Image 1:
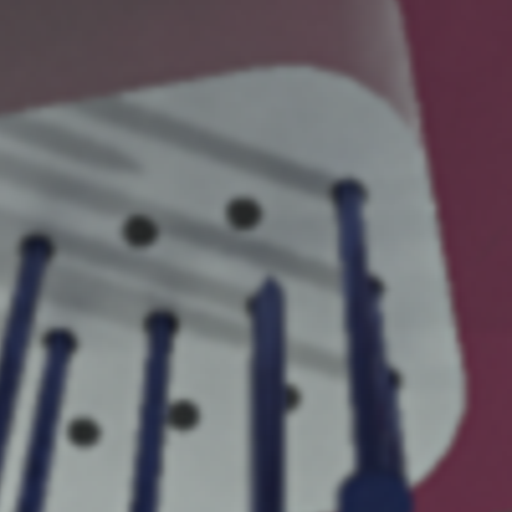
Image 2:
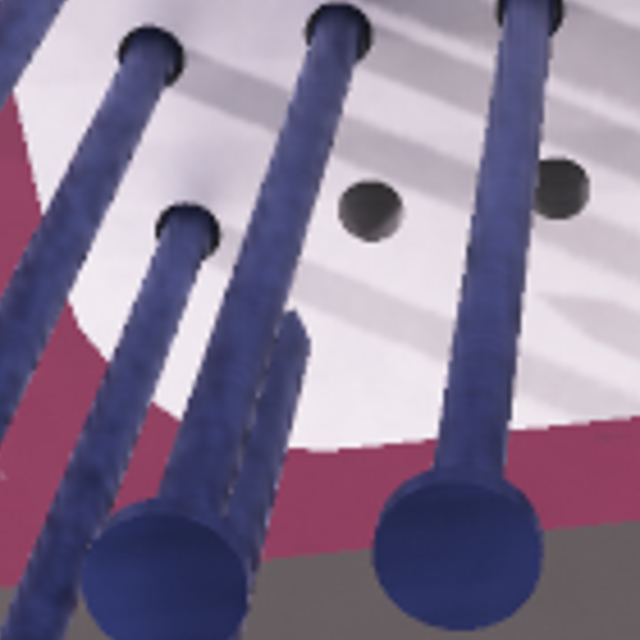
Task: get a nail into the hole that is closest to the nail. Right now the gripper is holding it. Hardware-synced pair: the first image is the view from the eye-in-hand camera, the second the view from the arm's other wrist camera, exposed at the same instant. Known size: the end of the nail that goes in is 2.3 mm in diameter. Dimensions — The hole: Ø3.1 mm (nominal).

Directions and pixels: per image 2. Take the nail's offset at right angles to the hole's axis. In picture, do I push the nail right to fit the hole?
Yes
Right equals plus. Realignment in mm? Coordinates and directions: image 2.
2 mm
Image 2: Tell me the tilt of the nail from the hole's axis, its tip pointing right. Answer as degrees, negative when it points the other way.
0
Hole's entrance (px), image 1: (243, 213)
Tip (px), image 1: (270, 276)
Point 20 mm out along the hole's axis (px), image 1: (241, 320)
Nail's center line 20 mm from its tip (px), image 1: (269, 396)
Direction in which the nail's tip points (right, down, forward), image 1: [0.01, -0.42, 0.91]
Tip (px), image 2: (293, 311)
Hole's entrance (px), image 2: (370, 211)
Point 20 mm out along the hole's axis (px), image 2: (324, 401)
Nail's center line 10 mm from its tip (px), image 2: (265, 417)
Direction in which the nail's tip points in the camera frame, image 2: [0.06, -0.42, 0.91]
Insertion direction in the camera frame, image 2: [0.06, -0.41, 0.91]
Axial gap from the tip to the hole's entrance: 12 mm
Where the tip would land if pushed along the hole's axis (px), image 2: (323, 205)
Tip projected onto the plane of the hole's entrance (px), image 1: (270, 215)
